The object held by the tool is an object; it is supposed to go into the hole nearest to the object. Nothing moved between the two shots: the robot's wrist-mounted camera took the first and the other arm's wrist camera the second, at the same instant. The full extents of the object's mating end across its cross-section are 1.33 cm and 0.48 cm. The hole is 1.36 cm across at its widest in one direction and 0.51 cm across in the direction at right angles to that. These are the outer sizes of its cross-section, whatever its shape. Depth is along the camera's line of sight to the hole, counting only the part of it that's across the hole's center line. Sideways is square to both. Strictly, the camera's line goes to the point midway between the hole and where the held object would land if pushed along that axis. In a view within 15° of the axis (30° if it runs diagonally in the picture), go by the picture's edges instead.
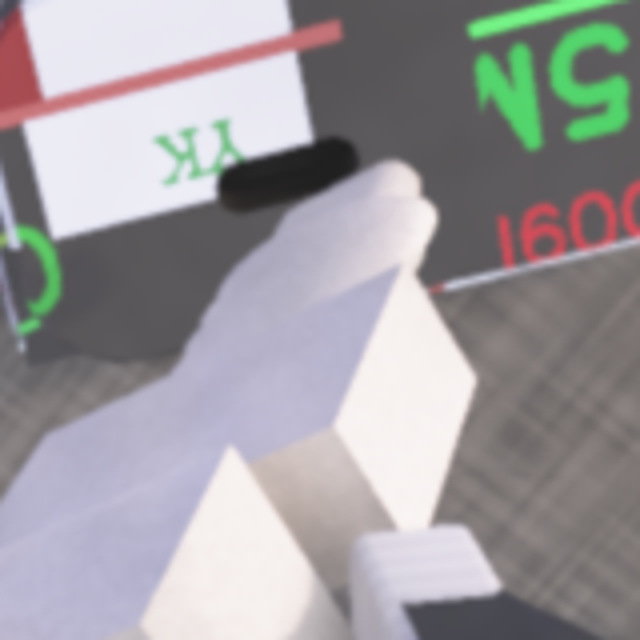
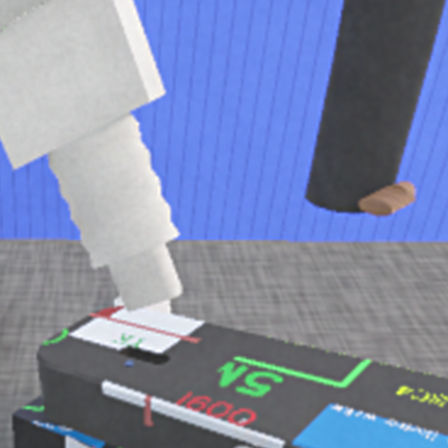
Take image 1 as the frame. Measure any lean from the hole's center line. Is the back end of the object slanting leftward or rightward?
It slants leftward.
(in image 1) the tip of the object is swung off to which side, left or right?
right
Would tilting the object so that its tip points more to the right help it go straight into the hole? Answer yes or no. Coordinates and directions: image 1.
no
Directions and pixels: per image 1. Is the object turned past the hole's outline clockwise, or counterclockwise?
counterclockwise
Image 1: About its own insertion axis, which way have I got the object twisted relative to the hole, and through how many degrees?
Counterclockwise, through 20 degrees.
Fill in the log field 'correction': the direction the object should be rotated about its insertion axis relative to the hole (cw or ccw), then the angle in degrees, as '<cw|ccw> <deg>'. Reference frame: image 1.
cw 20
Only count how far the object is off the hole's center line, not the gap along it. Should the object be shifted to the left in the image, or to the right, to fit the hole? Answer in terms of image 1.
It should be shifted to the left.
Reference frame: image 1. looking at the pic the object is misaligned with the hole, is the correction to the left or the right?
to the left
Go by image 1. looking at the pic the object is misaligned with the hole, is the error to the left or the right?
to the right
